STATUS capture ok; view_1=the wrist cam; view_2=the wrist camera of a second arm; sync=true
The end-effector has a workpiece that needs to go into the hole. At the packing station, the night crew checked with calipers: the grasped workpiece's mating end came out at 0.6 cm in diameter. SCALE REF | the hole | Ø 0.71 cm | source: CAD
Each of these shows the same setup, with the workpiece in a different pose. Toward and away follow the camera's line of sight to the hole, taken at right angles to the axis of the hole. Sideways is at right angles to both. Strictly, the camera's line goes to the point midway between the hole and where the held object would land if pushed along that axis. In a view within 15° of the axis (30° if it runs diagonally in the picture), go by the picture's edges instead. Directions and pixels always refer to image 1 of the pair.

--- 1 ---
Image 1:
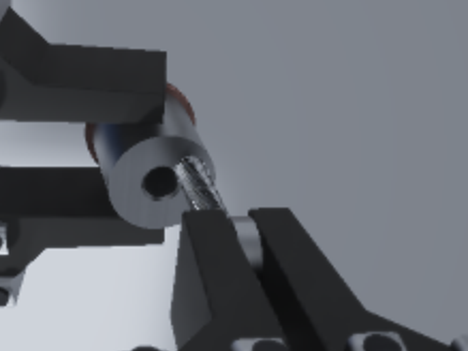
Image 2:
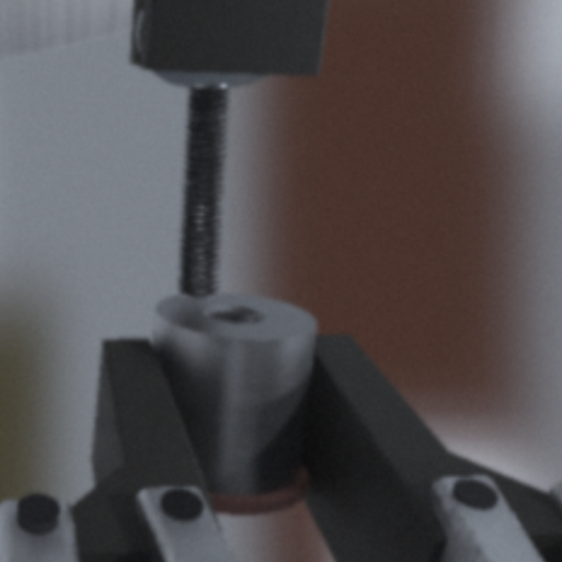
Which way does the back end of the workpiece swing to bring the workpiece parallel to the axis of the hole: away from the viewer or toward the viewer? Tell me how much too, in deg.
3 degrees away
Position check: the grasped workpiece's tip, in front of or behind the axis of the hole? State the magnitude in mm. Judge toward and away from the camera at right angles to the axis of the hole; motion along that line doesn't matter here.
1.7 mm in front
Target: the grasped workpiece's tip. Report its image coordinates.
(189, 167)
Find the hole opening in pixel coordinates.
(162, 183)

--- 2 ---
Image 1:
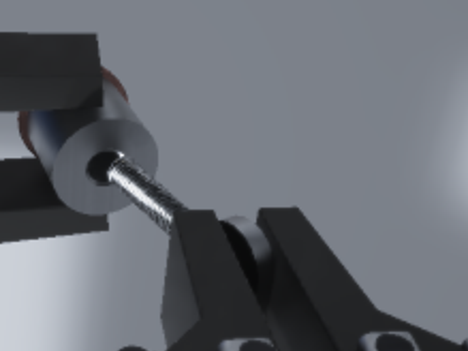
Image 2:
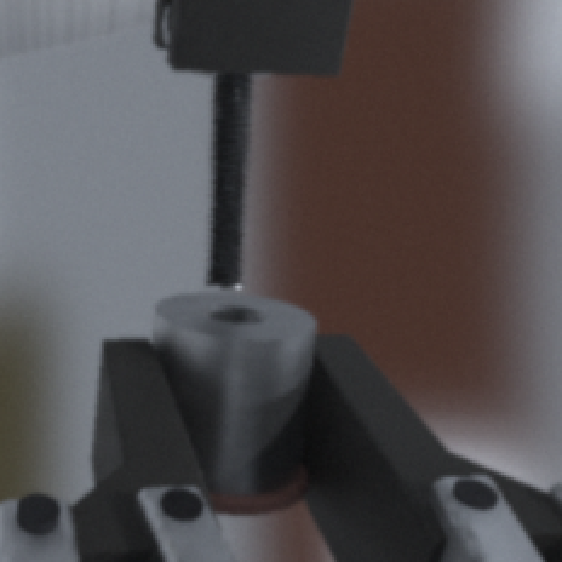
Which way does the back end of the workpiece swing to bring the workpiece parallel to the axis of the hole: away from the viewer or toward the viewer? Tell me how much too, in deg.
6 degrees toward
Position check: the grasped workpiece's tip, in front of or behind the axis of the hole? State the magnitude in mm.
0.2 mm in front
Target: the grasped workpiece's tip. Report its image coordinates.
(120, 169)
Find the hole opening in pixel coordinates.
(106, 168)

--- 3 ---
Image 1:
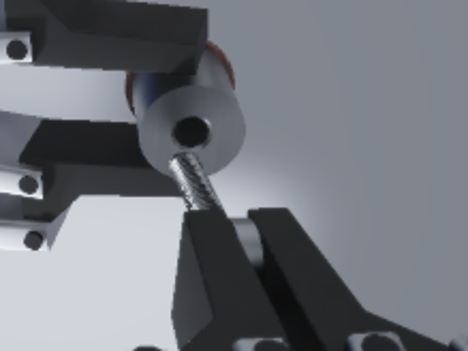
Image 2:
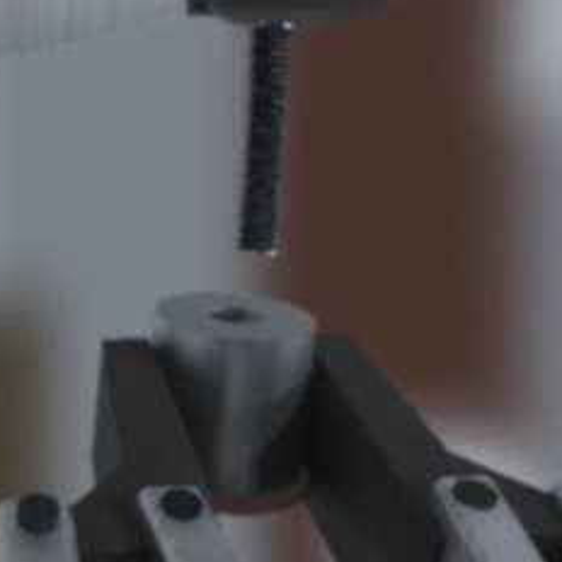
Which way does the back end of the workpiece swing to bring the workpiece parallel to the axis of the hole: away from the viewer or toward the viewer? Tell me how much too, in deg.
2 degrees toward
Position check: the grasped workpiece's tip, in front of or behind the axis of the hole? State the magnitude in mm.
0.6 mm behind
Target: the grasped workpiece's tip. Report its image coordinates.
(183, 162)
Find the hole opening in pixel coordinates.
(192, 133)

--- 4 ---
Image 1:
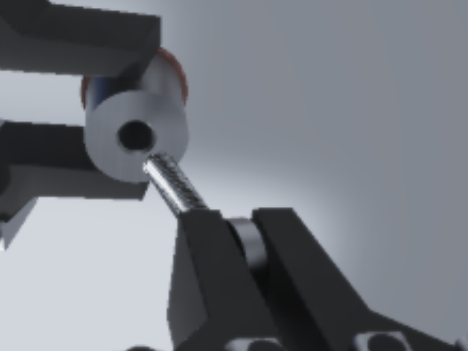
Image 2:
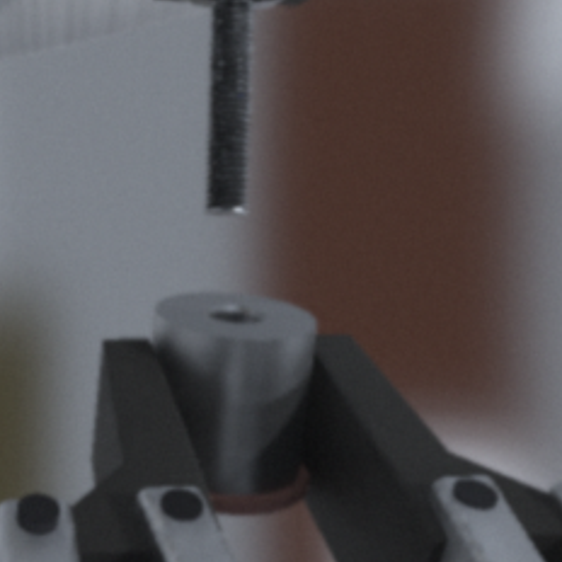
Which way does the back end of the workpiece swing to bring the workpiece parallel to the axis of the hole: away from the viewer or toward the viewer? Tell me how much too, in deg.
3 degrees toward
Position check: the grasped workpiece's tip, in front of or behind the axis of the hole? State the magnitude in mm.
0.9 mm in front
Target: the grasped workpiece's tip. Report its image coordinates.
(157, 163)
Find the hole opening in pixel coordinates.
(136, 137)

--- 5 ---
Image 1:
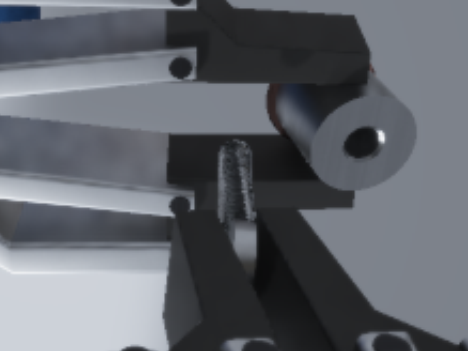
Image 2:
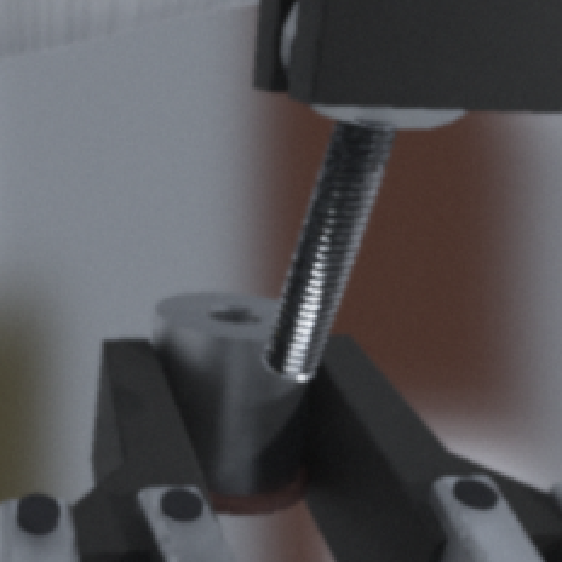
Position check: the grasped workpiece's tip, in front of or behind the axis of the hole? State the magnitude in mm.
17.5 mm in front
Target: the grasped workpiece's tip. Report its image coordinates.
(235, 152)
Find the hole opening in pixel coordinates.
(363, 144)

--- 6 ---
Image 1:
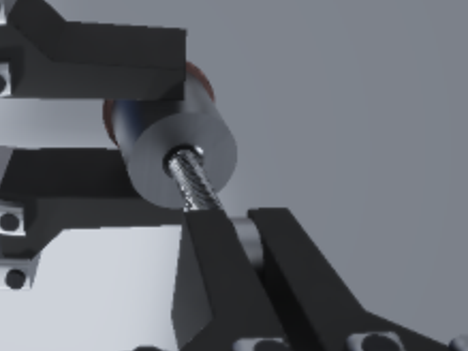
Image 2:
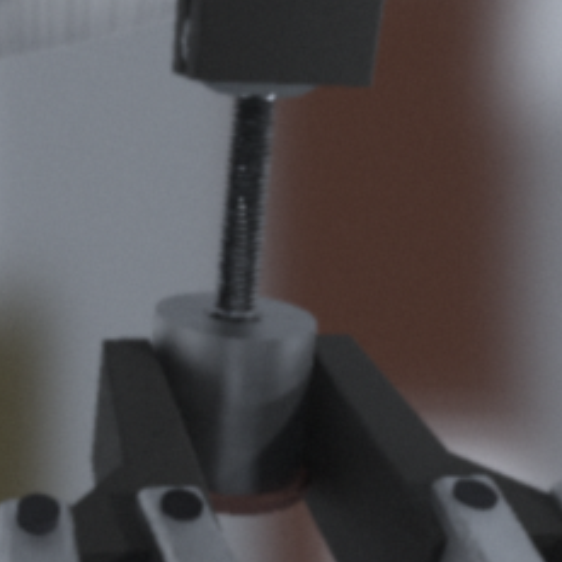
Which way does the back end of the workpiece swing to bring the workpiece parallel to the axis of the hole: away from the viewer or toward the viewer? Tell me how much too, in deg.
0 degrees
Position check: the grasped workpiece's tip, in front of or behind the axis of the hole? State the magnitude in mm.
0.0 mm
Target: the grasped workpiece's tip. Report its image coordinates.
(183, 162)
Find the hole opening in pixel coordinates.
(183, 161)
